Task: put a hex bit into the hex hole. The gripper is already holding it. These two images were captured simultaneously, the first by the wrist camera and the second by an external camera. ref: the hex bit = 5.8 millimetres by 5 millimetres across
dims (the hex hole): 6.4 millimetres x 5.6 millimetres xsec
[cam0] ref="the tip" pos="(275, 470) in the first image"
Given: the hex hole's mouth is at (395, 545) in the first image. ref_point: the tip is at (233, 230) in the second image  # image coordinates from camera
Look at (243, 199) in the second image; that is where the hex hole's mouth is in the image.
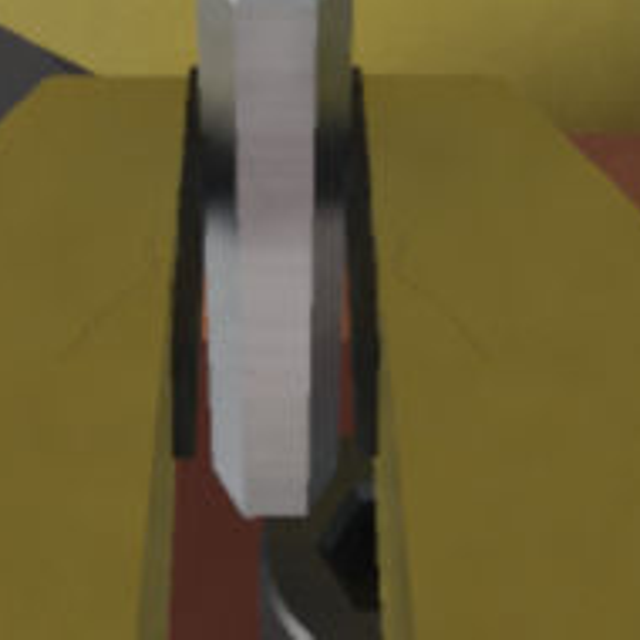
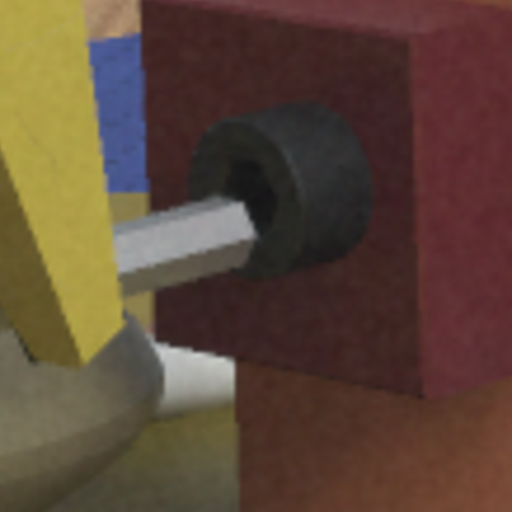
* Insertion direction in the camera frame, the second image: [0.71, -0.15, 0.69]
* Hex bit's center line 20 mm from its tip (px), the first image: (275, 238)
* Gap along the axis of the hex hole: 7 mm
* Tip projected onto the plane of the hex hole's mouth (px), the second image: (296, 213)
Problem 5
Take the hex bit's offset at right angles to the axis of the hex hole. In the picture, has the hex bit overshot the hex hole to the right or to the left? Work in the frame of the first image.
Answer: It has overshot to the left.
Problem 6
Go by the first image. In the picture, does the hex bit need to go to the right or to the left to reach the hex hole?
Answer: It needs to go to the right.
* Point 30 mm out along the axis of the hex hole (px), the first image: (420, 206)
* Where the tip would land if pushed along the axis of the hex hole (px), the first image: (275, 540)
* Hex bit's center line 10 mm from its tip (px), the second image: (142, 254)
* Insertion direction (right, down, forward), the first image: [-0.02, 0.66, 0.75]
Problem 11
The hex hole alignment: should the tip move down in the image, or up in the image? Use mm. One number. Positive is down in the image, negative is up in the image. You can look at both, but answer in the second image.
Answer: -2
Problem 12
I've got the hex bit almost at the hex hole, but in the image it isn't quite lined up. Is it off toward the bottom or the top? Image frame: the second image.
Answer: bottom
